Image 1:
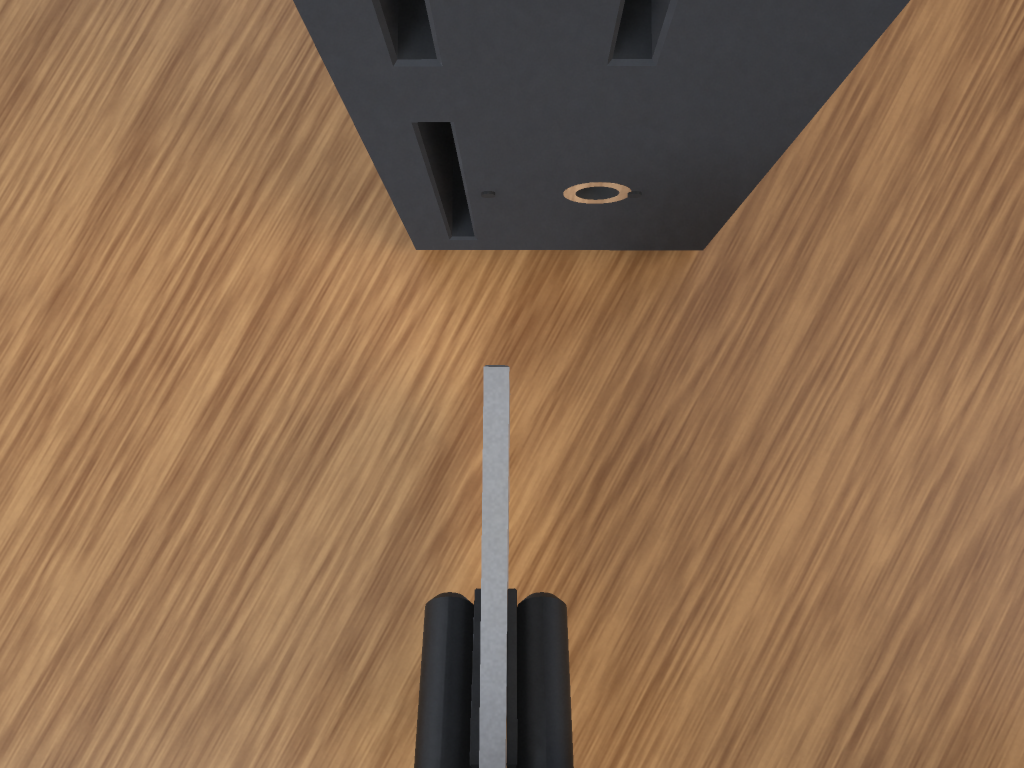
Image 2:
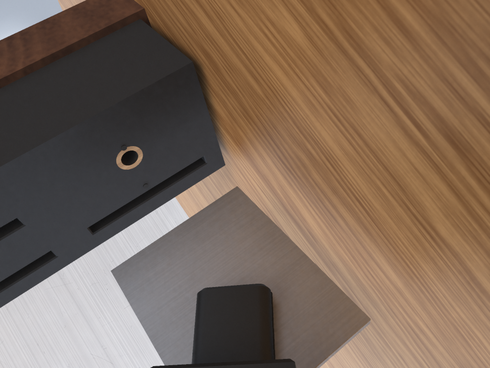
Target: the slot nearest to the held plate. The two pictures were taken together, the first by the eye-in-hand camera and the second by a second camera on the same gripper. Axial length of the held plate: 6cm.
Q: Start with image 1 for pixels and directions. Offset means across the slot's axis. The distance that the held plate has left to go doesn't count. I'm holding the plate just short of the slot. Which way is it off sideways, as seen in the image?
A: Right.

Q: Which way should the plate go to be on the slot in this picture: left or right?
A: left

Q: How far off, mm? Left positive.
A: -6.9 mm
